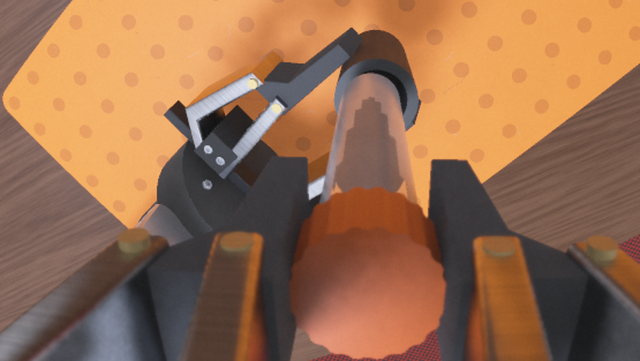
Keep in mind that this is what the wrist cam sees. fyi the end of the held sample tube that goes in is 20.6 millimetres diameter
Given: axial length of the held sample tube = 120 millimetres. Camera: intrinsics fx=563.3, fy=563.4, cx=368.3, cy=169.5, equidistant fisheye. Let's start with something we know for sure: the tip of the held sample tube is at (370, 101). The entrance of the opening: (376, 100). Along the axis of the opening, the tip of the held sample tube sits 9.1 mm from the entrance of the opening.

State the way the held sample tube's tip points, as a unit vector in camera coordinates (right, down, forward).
[0.01, -0.37, 0.93]

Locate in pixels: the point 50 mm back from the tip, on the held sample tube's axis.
(369, 148)

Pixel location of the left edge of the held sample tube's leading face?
(344, 101)

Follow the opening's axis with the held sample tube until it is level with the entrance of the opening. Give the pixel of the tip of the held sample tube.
(370, 94)

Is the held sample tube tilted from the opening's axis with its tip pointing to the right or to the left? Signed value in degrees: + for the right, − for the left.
0

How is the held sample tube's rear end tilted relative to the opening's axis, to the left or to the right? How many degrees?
0°

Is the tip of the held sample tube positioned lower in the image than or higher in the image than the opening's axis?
Higher

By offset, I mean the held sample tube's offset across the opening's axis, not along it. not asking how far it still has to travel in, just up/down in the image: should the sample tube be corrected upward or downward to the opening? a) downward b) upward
a

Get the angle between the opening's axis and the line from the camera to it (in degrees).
15°

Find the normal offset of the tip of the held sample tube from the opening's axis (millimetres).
3.0 mm

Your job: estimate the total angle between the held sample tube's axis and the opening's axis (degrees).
0°
